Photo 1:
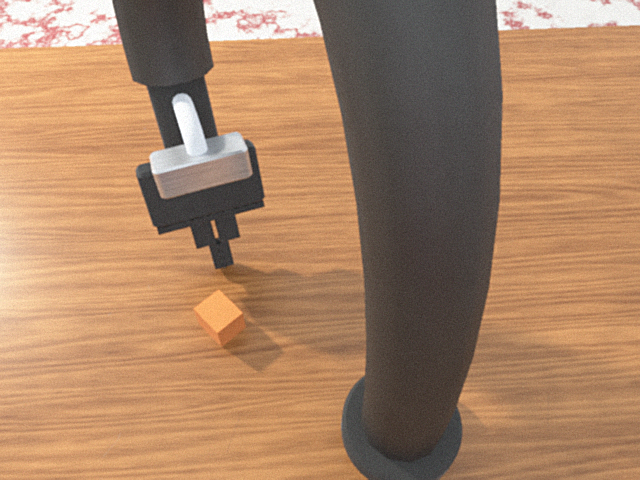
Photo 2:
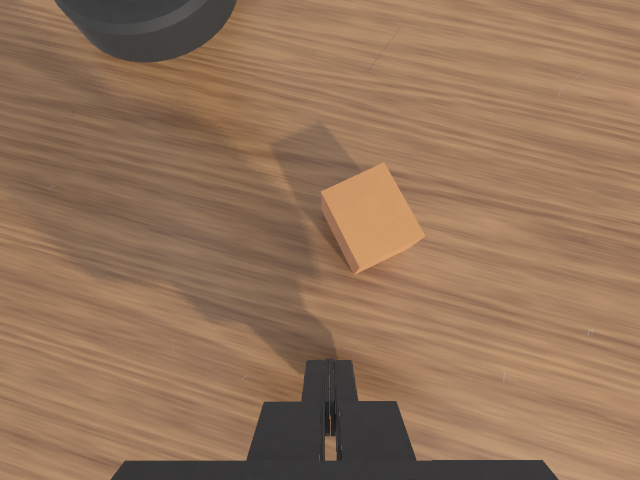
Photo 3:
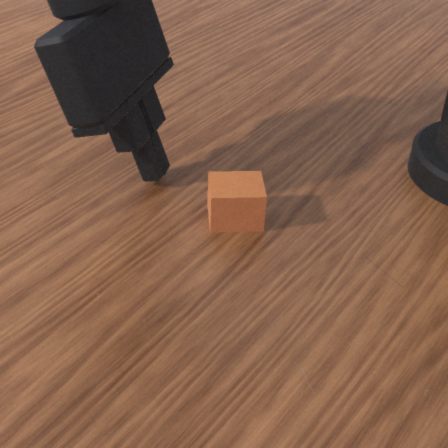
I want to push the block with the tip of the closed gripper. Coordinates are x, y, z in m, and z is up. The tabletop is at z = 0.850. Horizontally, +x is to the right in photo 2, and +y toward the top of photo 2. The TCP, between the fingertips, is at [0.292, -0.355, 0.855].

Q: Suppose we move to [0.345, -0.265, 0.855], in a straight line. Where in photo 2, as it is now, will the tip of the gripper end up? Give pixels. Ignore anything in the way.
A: [445, 160]

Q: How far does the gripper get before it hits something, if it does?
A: About 0.040 m

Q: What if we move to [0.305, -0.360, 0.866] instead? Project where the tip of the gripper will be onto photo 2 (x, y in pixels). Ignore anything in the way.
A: [365, 392]
